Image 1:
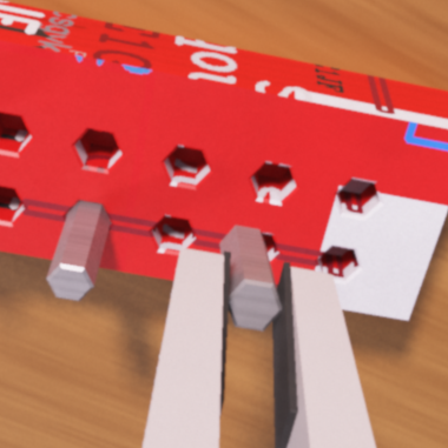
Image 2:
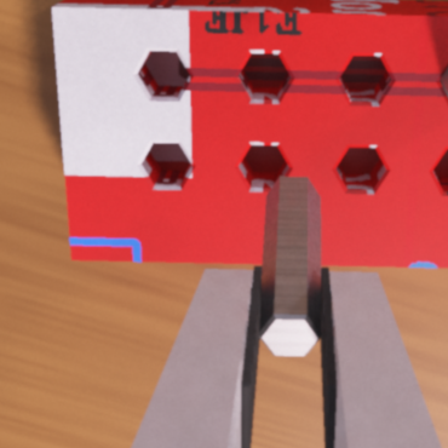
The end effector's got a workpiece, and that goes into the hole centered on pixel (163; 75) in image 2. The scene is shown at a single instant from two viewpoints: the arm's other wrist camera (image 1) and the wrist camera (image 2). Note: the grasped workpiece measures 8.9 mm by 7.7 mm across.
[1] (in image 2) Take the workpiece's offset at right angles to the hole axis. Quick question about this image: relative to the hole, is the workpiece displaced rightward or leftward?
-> It's displaced rightward.

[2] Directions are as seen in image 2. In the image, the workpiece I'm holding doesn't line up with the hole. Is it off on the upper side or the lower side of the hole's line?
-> lower

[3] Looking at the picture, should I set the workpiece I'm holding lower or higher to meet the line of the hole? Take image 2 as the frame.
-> higher

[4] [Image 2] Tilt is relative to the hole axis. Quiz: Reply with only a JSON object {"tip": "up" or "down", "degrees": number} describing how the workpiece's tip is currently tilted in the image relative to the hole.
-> {"tip": "up", "degrees": 17}

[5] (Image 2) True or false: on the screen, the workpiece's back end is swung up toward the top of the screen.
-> False
